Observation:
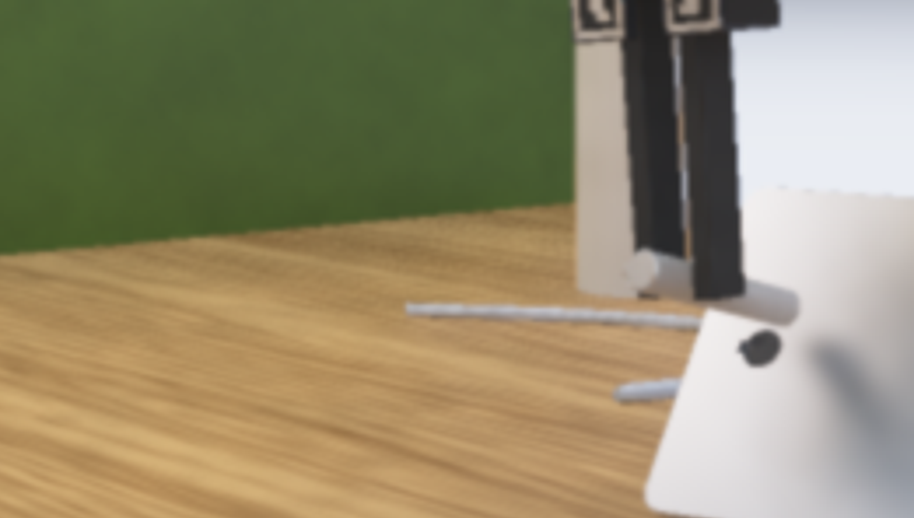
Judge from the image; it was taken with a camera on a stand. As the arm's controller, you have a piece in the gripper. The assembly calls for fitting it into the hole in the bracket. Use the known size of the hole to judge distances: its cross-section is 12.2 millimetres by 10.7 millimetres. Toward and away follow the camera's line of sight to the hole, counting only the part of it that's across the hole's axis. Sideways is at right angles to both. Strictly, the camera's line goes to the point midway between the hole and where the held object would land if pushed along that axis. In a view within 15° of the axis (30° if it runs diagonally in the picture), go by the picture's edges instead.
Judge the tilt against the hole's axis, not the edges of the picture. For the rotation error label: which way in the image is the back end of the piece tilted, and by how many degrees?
Left, 21.7°
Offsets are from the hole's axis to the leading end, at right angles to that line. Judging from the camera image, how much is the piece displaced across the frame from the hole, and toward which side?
11 mm toward the right
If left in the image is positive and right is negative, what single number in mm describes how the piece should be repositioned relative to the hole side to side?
+11 mm
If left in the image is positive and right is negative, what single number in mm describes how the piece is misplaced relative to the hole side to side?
-11 mm
